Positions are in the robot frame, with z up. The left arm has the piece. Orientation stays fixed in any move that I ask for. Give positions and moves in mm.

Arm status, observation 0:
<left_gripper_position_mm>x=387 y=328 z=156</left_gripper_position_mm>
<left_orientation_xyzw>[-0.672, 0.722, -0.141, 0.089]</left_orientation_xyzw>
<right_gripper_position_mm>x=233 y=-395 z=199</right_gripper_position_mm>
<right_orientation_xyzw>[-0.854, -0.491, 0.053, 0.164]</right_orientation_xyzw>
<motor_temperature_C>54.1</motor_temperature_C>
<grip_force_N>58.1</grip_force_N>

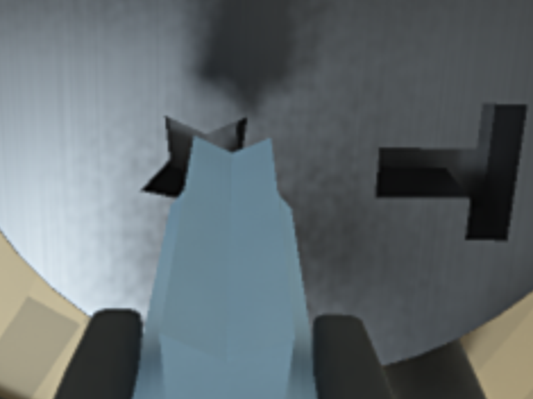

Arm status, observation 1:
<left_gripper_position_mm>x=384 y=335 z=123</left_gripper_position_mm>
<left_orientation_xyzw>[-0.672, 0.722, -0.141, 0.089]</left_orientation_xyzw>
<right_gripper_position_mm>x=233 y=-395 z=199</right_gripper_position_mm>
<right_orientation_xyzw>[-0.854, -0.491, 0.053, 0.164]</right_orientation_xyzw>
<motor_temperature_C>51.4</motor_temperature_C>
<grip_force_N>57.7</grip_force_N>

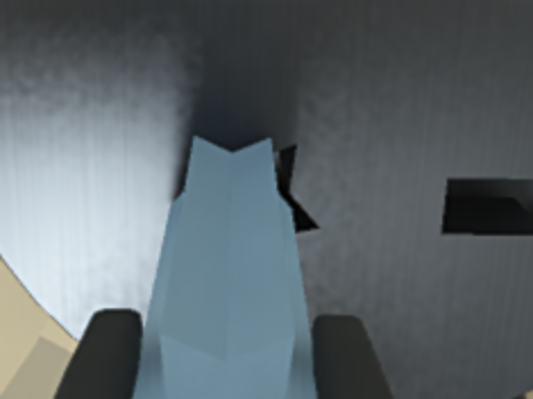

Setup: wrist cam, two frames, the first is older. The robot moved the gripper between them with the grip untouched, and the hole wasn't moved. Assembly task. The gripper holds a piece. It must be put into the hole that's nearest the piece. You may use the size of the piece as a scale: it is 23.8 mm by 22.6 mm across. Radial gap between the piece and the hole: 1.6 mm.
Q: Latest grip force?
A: 57.7 N

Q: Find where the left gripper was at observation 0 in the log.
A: x=387 y=328 z=156
